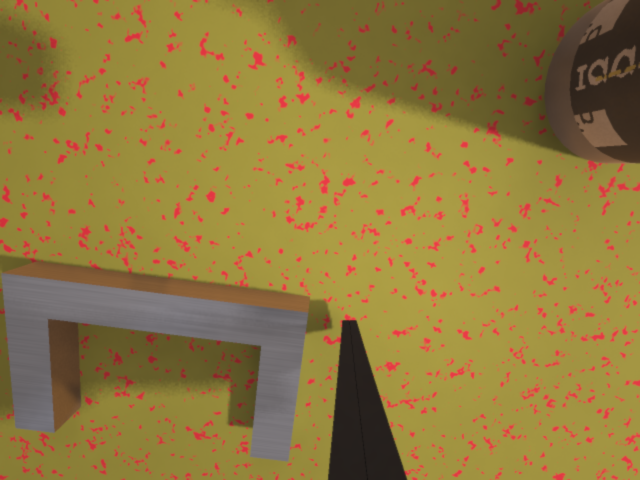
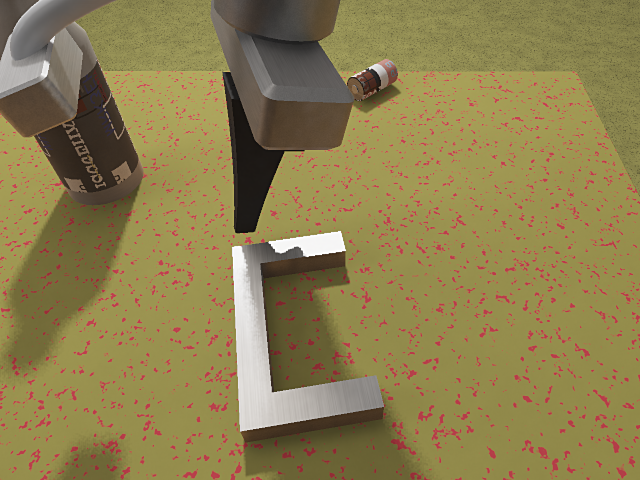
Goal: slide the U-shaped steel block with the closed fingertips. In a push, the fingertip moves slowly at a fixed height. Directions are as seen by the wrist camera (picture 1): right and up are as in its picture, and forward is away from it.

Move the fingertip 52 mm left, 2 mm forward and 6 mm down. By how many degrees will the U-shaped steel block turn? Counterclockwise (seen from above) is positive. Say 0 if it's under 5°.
0

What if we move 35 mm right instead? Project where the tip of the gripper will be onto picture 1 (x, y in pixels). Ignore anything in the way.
[424, 330]
